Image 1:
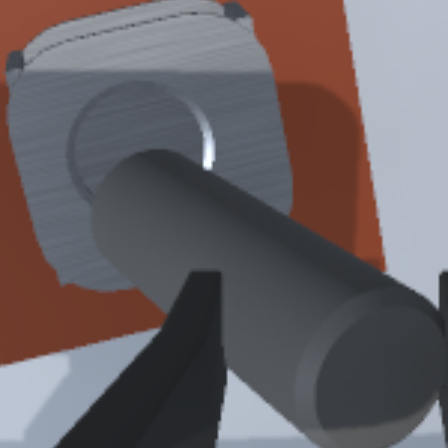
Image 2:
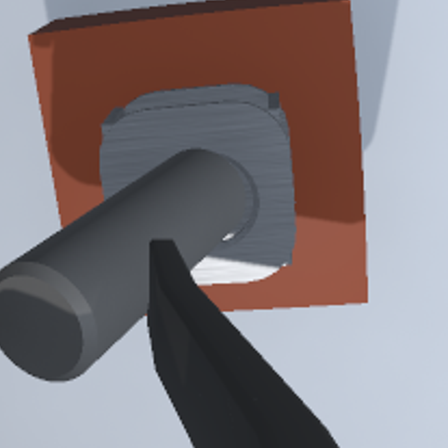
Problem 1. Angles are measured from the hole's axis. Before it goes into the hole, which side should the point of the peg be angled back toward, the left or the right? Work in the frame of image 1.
It should be angled back toward the right.
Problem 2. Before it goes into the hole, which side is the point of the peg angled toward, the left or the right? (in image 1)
It's angled toward the left.
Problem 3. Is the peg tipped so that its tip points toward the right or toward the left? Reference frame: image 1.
Its tip points toward the left.
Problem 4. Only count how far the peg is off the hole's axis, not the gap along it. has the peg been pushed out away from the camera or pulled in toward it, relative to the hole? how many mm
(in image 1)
pushed out away from the camera, 7.7 mm
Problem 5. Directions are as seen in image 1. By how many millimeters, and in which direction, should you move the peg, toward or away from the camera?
7.7 mm toward the camera
